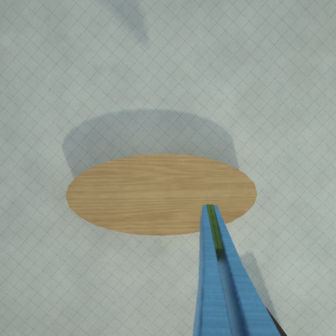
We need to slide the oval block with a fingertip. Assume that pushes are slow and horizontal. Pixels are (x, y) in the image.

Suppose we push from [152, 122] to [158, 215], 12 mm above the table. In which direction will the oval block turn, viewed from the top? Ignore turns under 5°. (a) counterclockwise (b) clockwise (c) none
a
